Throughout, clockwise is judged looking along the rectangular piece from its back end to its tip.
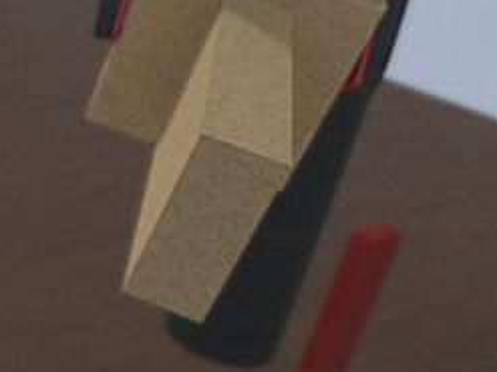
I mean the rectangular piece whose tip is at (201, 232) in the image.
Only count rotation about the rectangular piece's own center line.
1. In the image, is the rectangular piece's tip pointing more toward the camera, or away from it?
toward
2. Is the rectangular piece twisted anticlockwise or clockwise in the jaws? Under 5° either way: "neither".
anticlockwise
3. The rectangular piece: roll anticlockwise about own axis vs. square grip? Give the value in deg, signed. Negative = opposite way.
8
